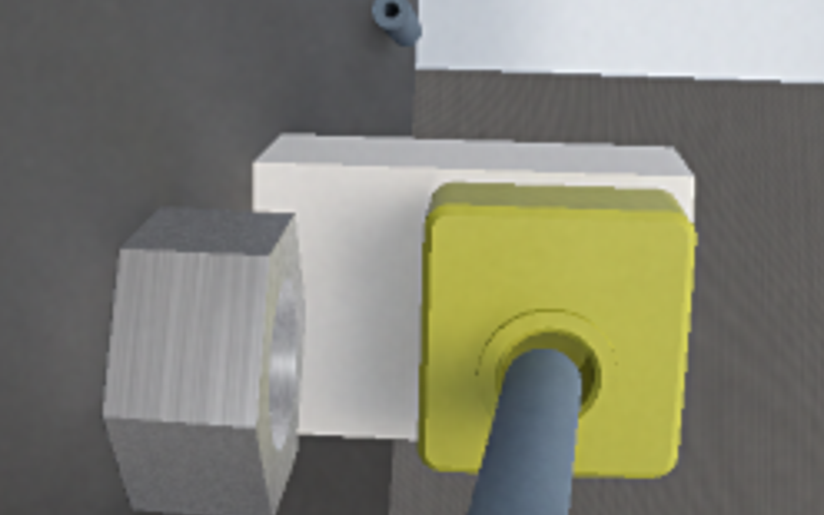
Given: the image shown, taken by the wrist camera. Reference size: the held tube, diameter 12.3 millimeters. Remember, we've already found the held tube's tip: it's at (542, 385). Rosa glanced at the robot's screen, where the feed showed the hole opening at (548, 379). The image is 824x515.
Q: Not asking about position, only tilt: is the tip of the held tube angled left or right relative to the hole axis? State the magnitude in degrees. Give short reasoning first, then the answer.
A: Tip at (542, 385)
30 mm back along its center line: (528, 458)
If it were straight, that would be at (548, 460)
The difference has a component of 19.3 px left
At about 7.34 px/mm, that's 19.3 / 7.34 = 2.6 mm
Its rear end leans asin(2.6 / 30) = 5° that way, so its tip points right
So: 5 deg right
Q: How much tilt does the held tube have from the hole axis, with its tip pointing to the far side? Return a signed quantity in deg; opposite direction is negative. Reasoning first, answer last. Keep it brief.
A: If it were straight, the held tube would be seen about 20° from end-on
It's seen about 20° from end-on
Its rear end leans 20 - 20 = 0°
So: 0
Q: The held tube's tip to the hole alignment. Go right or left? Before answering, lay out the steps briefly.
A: Tip at (542, 385), hole at (548, 379)
Gap along the axis ≈ 0.7 mm
Pushed straight in, it lands at (542, 383)
Its miss has a component of 6.2 px left
Scale that way ≈ 6.32 px/mm
Offset = 6.2 / 6.32 = 1.0 mm
So: right
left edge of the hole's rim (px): (501, 383)
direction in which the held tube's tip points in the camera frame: [0.17, -0.15, 0.97]
